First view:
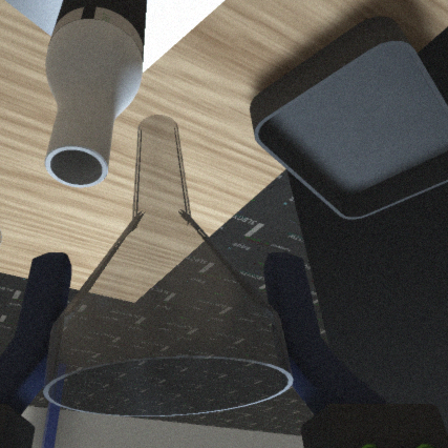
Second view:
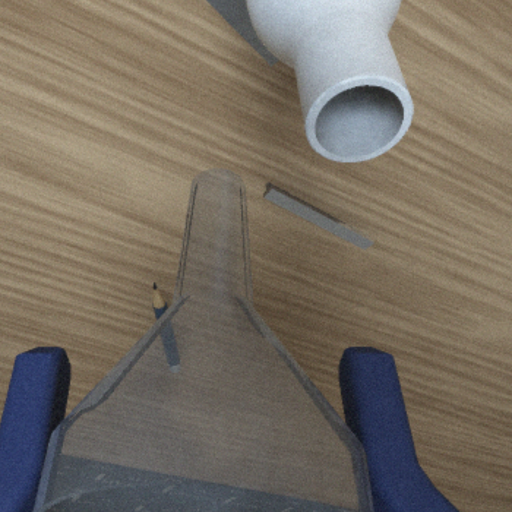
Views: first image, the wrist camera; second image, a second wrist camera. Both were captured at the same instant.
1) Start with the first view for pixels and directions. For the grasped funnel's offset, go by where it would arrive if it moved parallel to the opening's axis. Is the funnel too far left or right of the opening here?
right
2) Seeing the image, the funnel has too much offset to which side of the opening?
The right
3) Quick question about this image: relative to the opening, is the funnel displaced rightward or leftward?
It's displaced rightward.
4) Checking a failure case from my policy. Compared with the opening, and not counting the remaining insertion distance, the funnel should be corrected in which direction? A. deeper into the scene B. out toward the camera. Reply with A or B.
A
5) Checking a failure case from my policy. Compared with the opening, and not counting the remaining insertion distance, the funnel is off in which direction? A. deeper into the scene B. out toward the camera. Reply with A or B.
B
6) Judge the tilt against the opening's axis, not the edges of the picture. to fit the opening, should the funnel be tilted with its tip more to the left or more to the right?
right
